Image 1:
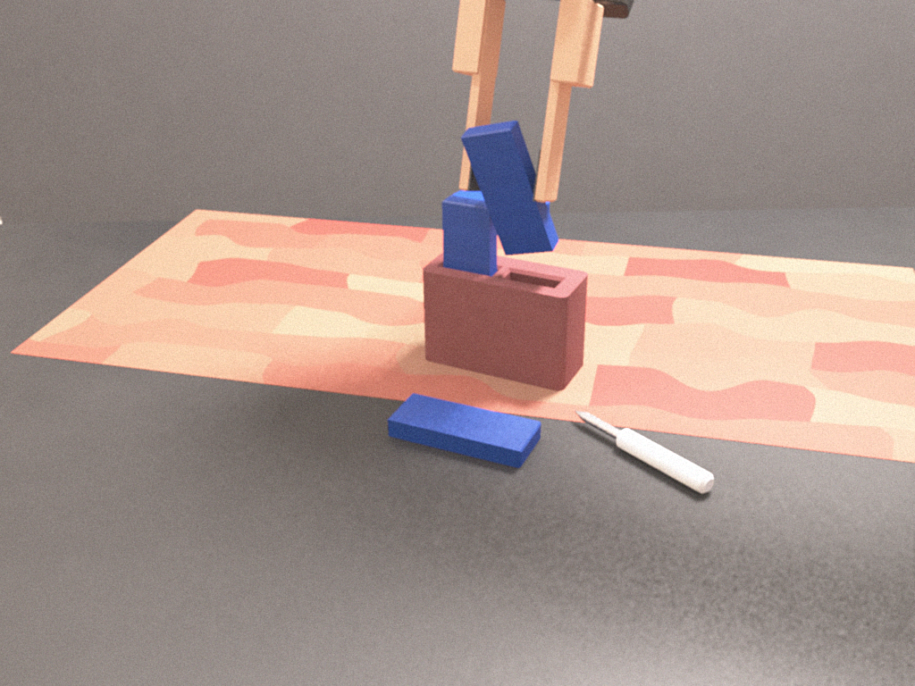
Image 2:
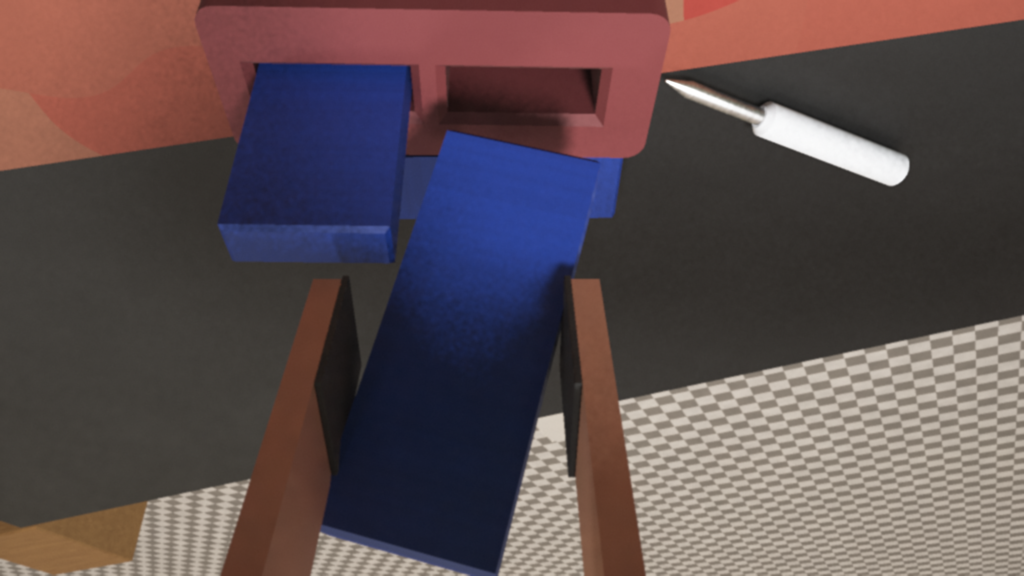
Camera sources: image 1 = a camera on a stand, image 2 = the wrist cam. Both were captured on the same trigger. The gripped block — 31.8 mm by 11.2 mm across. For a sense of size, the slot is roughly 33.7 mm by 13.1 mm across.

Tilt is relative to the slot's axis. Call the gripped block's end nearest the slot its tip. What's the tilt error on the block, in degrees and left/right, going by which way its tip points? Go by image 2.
15° right
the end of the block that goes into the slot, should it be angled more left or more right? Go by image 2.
left
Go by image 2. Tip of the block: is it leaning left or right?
Right.
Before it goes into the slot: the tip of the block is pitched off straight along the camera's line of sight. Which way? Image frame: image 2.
Toward the lens
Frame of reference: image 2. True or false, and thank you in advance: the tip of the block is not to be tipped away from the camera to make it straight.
False
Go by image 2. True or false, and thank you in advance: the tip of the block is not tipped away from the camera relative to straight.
True
